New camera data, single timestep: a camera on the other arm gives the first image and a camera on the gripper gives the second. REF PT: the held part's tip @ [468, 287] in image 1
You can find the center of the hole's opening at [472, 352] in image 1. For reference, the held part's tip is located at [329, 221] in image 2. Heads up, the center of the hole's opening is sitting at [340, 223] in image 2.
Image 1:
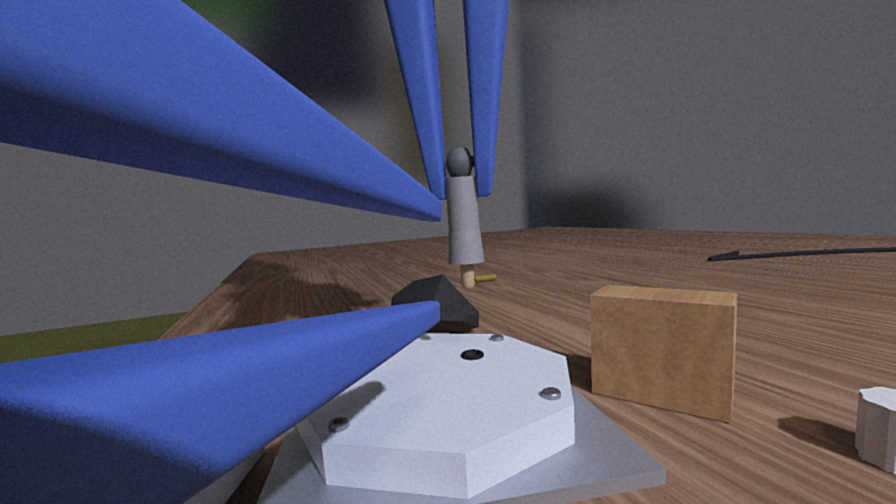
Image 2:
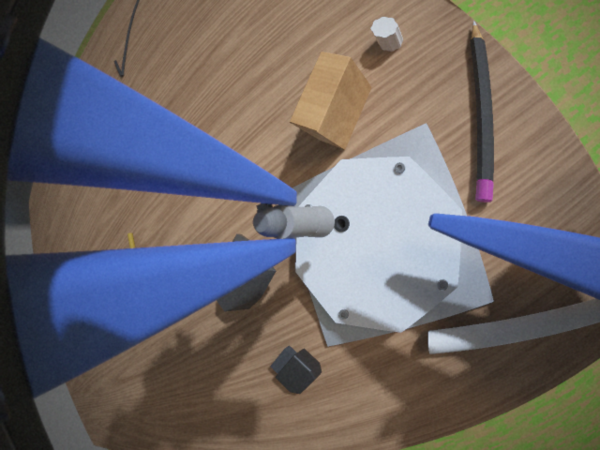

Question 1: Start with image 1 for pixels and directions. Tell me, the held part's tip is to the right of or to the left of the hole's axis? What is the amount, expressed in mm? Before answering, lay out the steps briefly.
Tip at [468, 287], hole at [472, 352]
Gap along the axis ≈ 28.6 mm
Pushed straight in, it lands at [472, 357]
Its miss has a component of 0.0 px to the right
Scale that way ≈ 2.48 px/mm
Offset = 0.0 / 2.48 = 0.0 mm
Answer: 0.0 mm

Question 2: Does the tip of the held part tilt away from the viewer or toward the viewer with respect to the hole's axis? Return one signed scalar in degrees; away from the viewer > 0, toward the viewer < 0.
-1

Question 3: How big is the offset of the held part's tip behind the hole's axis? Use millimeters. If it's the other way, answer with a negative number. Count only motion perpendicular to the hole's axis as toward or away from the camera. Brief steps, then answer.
Image 1: tip at [468, 287], hole at [472, 352]
Image 2: tip at [329, 221], hole at [340, 223]
Let g be the gap along the axis, d the offset away from image 1's camera, and s the offset to the right in image 1
s ≈ 0.0 mm
In image 1 it looks 25.0 mm out along the axis: 0.94 g + 0.35 d = 25.0
In image 2 it looks 5.6 mm out along the axis: 0.36 g + 0.92 d + 0.15 s = 5.6
Solving: g = 28.5 mm, d = -5.1 mm
Answer: -5.1
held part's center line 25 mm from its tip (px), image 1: [463, 222]
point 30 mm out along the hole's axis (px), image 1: [467, 281]
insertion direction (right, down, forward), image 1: [0.07, 0.99, 0.14]
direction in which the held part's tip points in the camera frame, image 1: [0.08, 0.99, 0.13]
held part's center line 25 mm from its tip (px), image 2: [303, 221]
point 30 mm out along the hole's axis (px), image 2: [317, 223]
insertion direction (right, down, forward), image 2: [0.49, 0.00, 0.87]
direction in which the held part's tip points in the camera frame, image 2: [0.50, -0.01, 0.87]
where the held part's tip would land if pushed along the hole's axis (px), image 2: [349, 222]

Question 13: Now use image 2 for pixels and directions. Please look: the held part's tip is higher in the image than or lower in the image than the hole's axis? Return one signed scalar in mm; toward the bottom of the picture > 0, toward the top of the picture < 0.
-0.9

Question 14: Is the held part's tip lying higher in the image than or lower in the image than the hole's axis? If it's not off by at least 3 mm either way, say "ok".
ok

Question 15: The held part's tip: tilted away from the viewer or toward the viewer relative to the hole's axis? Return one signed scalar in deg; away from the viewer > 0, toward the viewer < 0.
0
